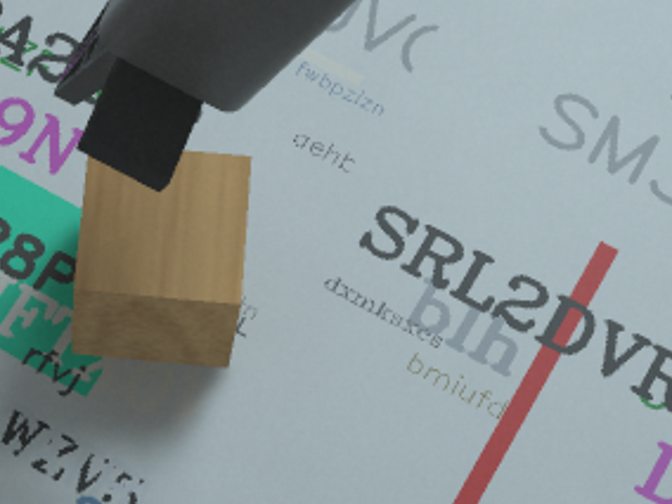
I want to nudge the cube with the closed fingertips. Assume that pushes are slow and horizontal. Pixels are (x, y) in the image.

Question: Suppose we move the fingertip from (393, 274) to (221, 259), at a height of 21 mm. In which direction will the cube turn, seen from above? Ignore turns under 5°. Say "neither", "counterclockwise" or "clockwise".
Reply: neither
